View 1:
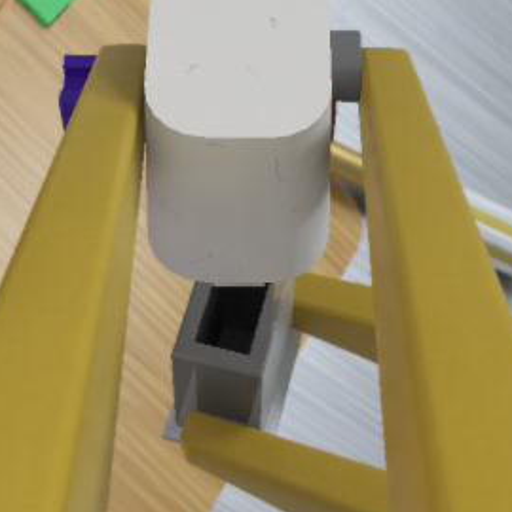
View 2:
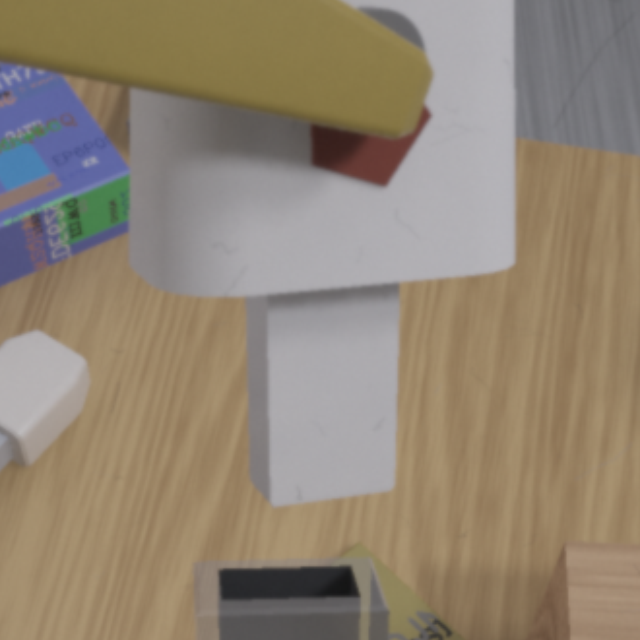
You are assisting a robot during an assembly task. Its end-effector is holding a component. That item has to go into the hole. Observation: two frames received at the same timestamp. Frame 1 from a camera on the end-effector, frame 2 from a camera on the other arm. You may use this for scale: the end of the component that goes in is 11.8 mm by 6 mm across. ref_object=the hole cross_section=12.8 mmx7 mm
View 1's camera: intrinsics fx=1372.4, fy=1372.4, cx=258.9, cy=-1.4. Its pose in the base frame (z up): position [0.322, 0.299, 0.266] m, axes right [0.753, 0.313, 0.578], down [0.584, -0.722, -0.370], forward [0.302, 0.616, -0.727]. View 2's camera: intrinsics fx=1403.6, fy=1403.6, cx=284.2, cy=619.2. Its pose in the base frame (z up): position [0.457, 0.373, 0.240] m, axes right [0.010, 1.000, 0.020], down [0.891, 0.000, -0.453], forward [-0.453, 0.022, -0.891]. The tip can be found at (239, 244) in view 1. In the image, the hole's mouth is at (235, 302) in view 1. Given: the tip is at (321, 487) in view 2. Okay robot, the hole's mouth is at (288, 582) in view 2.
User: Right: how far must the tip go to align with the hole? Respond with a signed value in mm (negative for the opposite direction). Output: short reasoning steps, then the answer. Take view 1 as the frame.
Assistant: Tip at (239, 244), hole at (235, 302)
Gap along the axis ≈ 9.3 mm
Pushed straight in, it lands at (239, 281)
Its miss has a component of 4.1 px right
Scale that way ≈ 7.91 px/mm
Offset = 4.1 / 7.91 = 0.5 mm
Answer: -0.5
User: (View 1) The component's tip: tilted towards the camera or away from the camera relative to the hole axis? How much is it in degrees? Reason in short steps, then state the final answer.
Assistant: Tip at (239, 244)
30 mm back along its center line: (239, 104)
If it were straight, that would be at (241, 99)
The difference has a component of 4.8 px towards the camera
At about 7.72 px/mm, that's 4.8 / 7.72 = 0.6 mm
Its rear end leans asin(0.6 / 30) = 1° that way, so its tip points away from the camera
Answer: Away, 1°
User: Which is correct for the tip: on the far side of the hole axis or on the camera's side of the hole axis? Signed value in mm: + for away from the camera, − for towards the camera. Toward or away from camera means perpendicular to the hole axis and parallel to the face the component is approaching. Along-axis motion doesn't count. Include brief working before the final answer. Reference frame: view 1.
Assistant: View 1: tip at (239, 244), hole at (235, 302)
View 2: tip at (321, 487), hole at (288, 582)
Let g be the gap along the axis, d the offset away from view 1's camera, and s the offset to the right in view 1
s ≈ 0.5 mm
In view 1 it looks 6.9 mm out along the axis: 0.46 g + 0.89 d = 6.9
In view 2 it looks 8.7 mm out along the axis: 0.91 g + 0.14 d - 0.4 s = 8.7
Solving: g = 9.3 mm, d = 2.9 mm
Answer: 2.9
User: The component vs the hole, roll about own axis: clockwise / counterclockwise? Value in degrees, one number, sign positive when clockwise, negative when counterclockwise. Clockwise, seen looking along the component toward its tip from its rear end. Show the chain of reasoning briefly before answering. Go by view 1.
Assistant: Across its tip, its midline runs from (216, 244) to (263, 244)
Matched to the hole, that would run from (217, 239) to (262, 249)
So it's rolled about 14° counterclockwise
Answer: -14
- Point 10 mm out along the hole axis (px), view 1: (235, 263)
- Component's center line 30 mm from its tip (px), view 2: (322, 143)
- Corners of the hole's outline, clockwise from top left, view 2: (217, 568), (351, 565), (361, 596), (221, 600)
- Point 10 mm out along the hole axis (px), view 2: (289, 482)
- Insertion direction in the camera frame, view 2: [-0.01, 0.90, 0.45]
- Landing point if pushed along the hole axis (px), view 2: (319, 580)
